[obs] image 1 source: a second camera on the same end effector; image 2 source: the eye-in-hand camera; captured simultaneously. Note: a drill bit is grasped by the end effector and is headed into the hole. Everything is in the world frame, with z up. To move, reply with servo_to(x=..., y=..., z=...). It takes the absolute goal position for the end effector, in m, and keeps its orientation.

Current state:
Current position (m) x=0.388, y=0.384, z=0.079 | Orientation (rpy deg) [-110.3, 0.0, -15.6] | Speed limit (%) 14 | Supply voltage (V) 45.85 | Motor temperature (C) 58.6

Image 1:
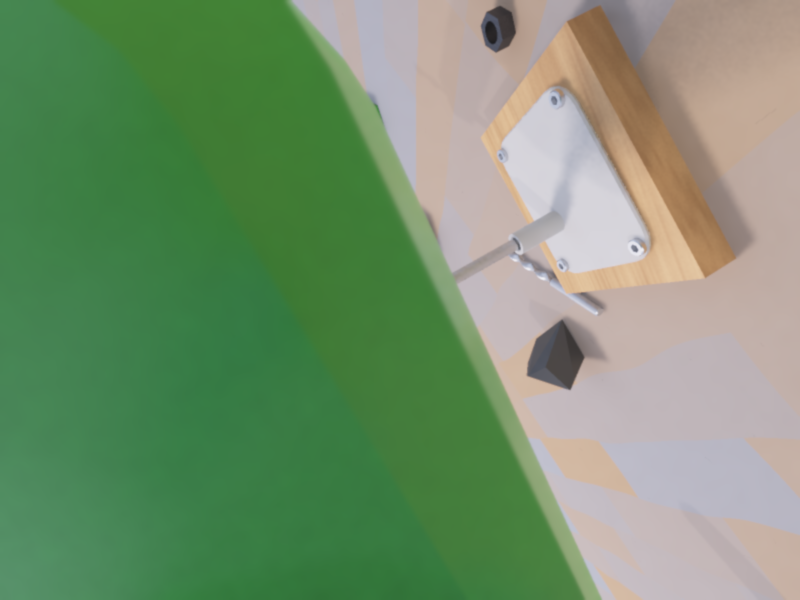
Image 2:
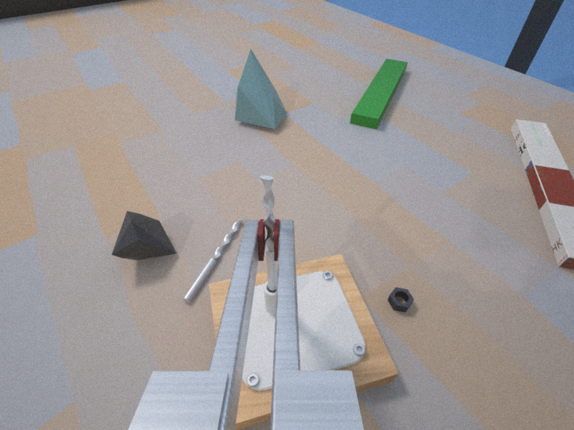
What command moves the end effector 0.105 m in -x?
servo_to(x=0.283, y=0.384, z=0.079)
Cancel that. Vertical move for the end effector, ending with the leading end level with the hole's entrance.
servo_to(x=0.388, y=0.384, z=0.079)
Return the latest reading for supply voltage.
45.85 V
